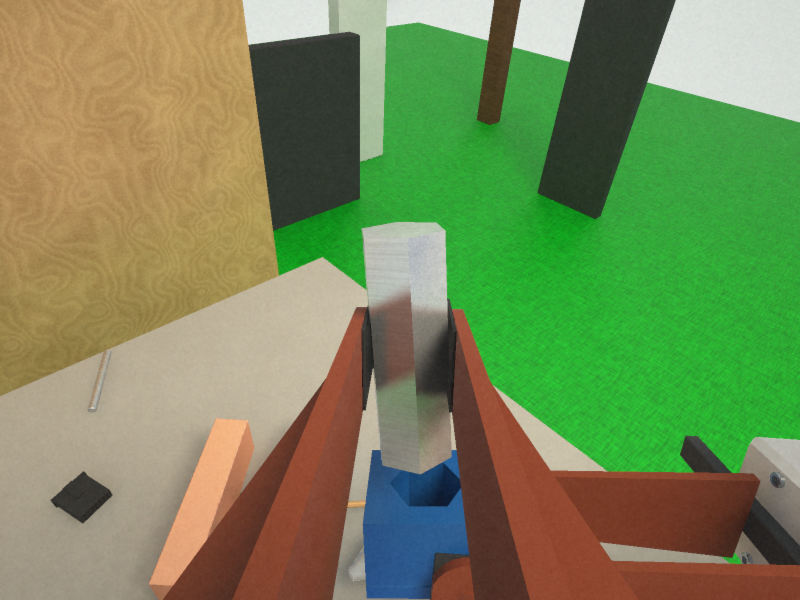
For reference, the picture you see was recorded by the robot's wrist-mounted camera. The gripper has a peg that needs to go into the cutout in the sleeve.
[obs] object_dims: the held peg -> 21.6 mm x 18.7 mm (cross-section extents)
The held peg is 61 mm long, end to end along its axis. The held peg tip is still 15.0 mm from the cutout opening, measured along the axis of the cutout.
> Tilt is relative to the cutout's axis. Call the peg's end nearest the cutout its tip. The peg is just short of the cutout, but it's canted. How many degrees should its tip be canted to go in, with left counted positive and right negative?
+2°
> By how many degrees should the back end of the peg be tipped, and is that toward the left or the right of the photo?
2°, toward the right.
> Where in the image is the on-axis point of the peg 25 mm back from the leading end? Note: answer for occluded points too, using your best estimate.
x=409, y=367
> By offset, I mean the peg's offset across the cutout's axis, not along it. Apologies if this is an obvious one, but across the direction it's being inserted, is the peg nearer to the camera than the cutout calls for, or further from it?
nearer
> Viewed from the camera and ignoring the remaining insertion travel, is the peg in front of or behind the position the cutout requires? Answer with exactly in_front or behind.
in_front
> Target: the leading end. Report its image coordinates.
x=414, y=449
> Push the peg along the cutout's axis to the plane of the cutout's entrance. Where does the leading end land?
x=414, y=493
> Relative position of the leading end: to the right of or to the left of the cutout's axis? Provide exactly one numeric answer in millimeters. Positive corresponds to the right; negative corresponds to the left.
-3.5
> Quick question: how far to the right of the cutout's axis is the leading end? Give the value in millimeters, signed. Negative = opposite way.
-3.5
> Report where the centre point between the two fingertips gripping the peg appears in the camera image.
x=408, y=333
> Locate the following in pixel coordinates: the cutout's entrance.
x=426, y=483
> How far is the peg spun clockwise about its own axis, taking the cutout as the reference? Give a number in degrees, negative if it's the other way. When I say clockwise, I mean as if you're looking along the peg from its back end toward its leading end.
+22
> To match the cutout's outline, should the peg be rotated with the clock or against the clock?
against
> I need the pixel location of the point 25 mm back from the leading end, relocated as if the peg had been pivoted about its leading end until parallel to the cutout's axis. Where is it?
x=413, y=367
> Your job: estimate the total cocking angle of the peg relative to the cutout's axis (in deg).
2
